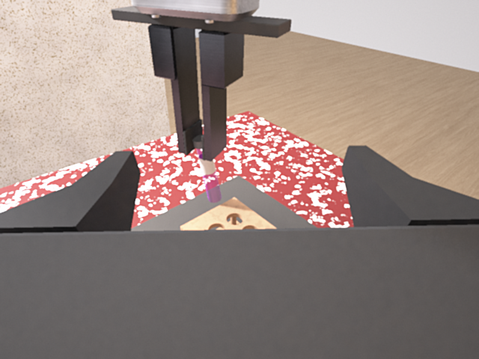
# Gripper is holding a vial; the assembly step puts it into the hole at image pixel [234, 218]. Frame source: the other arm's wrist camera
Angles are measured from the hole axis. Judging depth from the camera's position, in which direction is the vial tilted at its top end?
Away from the camera's position
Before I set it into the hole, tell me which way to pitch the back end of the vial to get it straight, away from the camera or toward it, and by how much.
Toward the camera by 4.6°
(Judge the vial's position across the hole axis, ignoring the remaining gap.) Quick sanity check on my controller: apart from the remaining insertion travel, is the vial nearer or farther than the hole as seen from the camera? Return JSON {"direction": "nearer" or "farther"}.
{"direction": "farther"}
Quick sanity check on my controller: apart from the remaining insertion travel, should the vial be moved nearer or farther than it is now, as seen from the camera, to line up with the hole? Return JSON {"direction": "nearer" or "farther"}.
{"direction": "nearer"}
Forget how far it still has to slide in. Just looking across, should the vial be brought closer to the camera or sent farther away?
closer
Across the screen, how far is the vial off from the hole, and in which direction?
15.1 mm to the left
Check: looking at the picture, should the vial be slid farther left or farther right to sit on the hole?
Farther right
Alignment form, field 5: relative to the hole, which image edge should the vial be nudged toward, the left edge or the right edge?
Right edge
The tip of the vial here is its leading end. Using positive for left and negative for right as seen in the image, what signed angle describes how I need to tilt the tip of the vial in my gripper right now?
9.2°
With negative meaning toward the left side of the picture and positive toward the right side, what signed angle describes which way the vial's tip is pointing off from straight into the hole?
+9.2°
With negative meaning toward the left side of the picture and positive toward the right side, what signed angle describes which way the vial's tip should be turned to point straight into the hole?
-9.2°
